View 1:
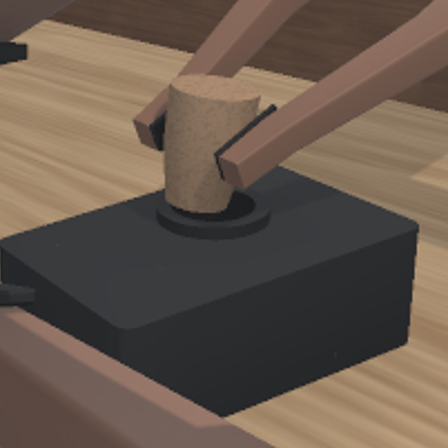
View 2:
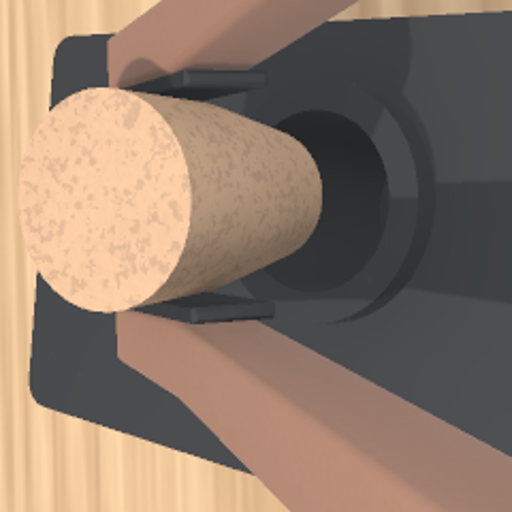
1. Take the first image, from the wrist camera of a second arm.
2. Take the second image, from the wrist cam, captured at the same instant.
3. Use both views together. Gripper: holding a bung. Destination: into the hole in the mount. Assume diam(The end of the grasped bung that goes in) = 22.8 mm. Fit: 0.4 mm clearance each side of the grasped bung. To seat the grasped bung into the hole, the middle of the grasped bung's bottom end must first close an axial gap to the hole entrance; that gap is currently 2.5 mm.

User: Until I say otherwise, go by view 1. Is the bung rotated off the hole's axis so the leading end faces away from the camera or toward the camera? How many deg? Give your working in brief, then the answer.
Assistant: Leading end at (195, 200)
30 mm back along its center line: (213, 100)
If it were straight, that would be at (196, 101)
The difference has a component of 1.9 px away from the camera
At about 1.2 px/mm, that's 1.9 / 1.2 = 1.6 mm
Its rear end leans asin(1.6 / 30) = 3° that way, so its leading end points toward the camera
So: toward, 3 degrees
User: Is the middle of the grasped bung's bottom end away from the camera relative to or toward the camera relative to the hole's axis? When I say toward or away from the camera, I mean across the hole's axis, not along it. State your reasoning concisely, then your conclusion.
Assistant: View 1: leading end at (195, 200), hole at (212, 204)
View 2: leading end at (263, 194), hole at (310, 201)
Let g be the gap along the axis, d the offset away from view 1's camera, and s the offset to the right in view 1
s ≈ -4.6 mm
In view 1 it looks 0.9 mm out along the axis: 0.91 g + 0.41 d = 0.9
In view 2 it looks 6.1 mm out along the axis: 0.6 g - 0.52 d - 0.6 s = 6.1
Solving: g = 2.6 mm, d = -3.5 mm
So: toward
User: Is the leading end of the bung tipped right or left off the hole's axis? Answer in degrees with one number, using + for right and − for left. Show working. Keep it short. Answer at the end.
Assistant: Leading end at (195, 200)
30 mm back along its center line: (213, 100)
If it were straight, that would be at (196, 101)
The difference has a component of 16.3 px right
At about 3.79 px/mm, that's 16.3 / 3.79 = 4.3 mm
Its rear end leans asin(4.3 / 30) = 8° that way, so its leading end points left
So: -8
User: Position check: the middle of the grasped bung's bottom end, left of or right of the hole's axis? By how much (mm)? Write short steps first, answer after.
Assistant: Leading end at (195, 200), hole at (212, 204)
Gap along the axis ≈ 2.5 mm
Pushed straight in, it lands at (195, 208)
Its miss has a component of 16.7 px left
Scale that way ≈ 3.63 px/mm
Offset = 16.7 / 3.63 = 4.6 mm
So: left, 4.6 mm
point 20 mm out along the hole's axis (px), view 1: (213, 139)
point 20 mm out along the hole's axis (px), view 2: (206, 193)
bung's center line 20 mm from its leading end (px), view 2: (174, 197)
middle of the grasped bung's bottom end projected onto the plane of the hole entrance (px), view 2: (275, 195)
